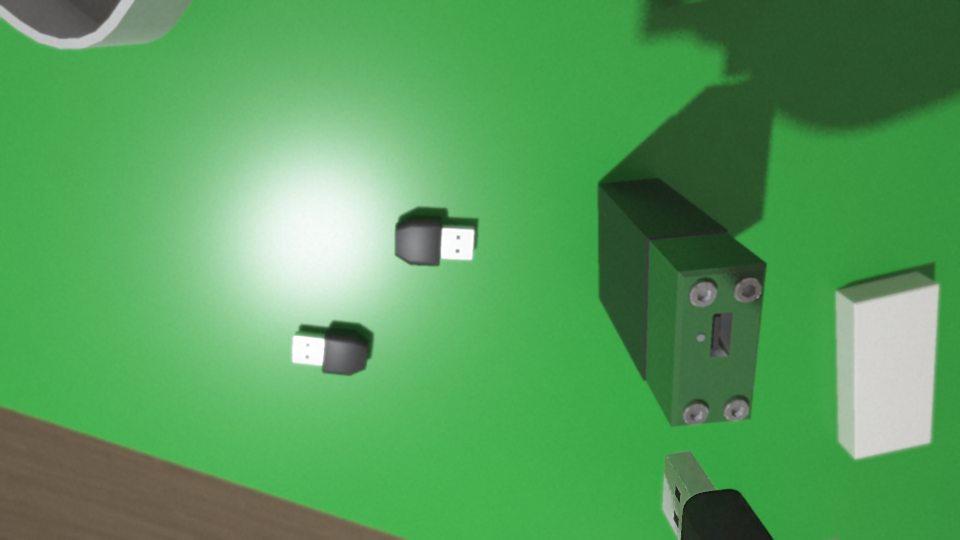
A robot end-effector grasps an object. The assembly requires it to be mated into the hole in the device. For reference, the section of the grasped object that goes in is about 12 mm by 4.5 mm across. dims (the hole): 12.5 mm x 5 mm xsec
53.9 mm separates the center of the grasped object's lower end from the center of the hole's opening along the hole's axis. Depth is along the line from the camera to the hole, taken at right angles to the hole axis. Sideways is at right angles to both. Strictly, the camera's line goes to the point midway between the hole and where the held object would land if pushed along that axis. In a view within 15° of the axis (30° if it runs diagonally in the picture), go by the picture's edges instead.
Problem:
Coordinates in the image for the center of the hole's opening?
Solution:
(721, 335)
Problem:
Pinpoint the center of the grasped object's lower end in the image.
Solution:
(676, 480)
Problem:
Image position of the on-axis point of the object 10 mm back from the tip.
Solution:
(702, 525)
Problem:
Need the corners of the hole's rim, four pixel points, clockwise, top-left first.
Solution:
(712, 313), (733, 311), (729, 355), (709, 357)
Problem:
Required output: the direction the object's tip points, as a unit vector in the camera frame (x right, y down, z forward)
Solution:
[-0.11, -0.39, 0.92]
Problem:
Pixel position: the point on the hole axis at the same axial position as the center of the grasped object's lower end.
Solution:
(850, 484)
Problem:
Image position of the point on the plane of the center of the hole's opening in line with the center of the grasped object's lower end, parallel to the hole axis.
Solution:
(601, 330)
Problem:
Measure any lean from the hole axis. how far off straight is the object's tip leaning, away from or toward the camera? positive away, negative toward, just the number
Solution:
-3°
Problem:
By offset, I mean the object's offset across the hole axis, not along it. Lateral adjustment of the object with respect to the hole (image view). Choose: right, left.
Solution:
Right
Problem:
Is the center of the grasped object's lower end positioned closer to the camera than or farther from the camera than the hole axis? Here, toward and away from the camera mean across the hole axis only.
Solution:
closer
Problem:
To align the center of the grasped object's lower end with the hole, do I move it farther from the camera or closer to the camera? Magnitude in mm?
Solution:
farther, 19.5 mm
